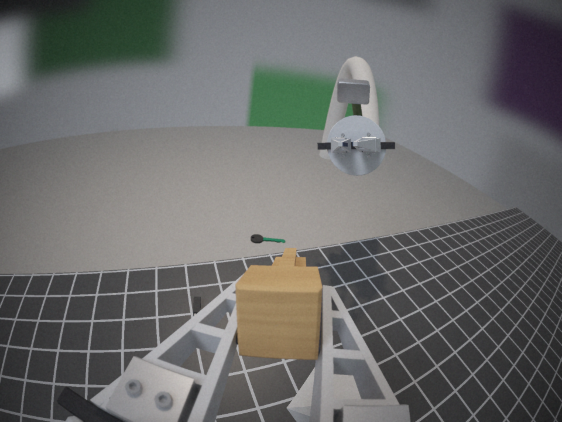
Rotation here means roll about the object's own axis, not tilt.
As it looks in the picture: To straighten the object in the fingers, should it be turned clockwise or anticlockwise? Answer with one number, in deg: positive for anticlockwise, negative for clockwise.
-8

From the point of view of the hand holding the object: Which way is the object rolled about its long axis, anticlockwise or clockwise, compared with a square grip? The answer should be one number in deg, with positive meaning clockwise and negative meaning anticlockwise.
-8

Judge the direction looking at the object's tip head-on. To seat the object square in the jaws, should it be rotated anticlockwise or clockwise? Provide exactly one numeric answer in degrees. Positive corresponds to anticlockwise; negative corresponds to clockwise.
+8

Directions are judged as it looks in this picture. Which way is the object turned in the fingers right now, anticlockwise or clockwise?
anticlockwise
